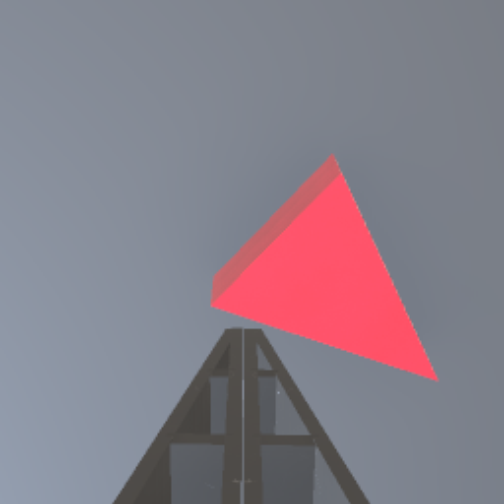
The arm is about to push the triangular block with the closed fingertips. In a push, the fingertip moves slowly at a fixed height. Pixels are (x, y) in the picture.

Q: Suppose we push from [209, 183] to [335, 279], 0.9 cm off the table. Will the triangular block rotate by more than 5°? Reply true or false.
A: false
